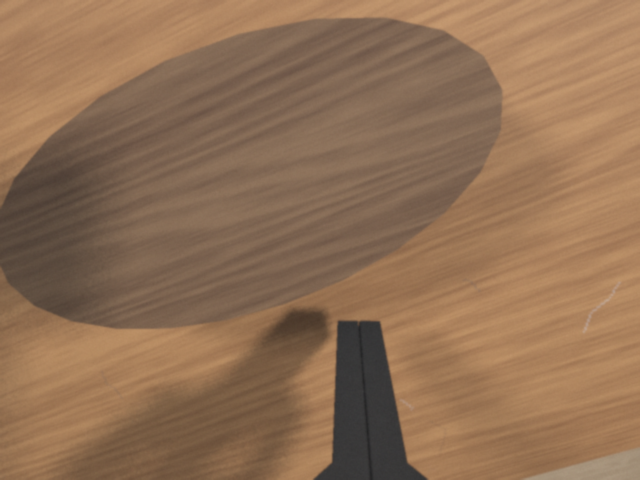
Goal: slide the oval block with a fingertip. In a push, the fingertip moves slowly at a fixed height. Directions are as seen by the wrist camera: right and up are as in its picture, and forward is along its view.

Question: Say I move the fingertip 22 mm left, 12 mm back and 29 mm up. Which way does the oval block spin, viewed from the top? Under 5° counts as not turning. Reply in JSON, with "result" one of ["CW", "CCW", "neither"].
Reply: {"result": "neither"}

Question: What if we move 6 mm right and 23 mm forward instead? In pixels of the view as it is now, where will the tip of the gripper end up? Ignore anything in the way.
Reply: (370, 322)

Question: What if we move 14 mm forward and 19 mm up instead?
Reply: (353, 270)
